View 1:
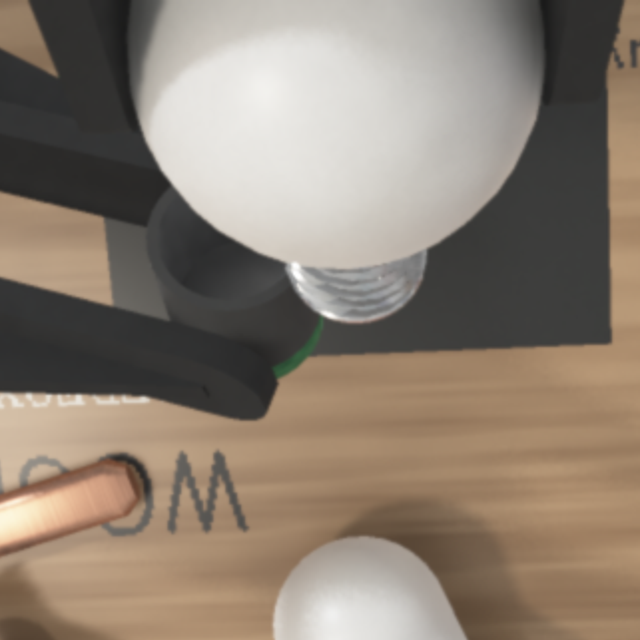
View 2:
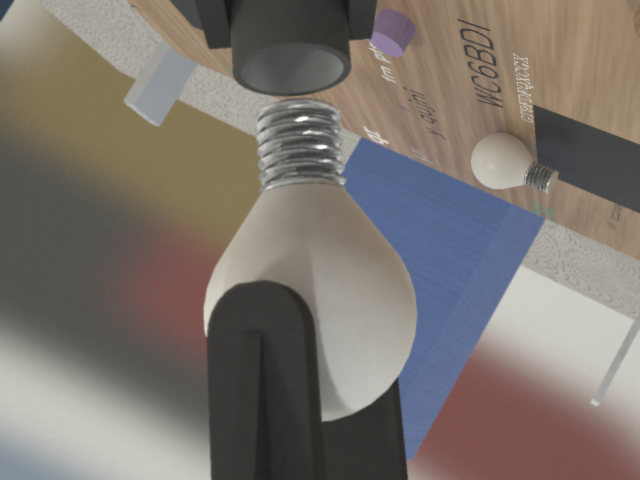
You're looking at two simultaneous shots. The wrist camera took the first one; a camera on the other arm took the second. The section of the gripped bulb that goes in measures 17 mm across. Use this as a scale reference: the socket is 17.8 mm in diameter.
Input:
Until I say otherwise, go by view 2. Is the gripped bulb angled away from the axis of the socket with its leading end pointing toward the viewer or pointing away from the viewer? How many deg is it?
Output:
1° away
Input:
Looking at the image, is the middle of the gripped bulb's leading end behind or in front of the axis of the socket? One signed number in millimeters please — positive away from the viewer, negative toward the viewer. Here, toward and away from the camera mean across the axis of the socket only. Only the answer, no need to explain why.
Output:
+16
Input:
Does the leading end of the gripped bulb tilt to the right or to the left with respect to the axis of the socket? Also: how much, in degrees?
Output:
0°
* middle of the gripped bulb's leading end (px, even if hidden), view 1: [357, 263]
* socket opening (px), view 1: [230, 234]
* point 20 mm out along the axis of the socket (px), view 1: [209, 141]
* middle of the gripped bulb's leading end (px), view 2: [298, 114]
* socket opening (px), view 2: [292, 72]
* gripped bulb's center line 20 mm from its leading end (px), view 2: [304, 212]
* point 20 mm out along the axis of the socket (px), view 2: [299, 181]
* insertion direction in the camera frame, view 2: [-0.07, -0.98, 0.20]
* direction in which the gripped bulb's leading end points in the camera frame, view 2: [-0.06, -0.97, 0.22]
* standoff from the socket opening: 1 mm
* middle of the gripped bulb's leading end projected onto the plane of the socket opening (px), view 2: [298, 108]
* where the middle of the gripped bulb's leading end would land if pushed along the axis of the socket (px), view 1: [357, 268]
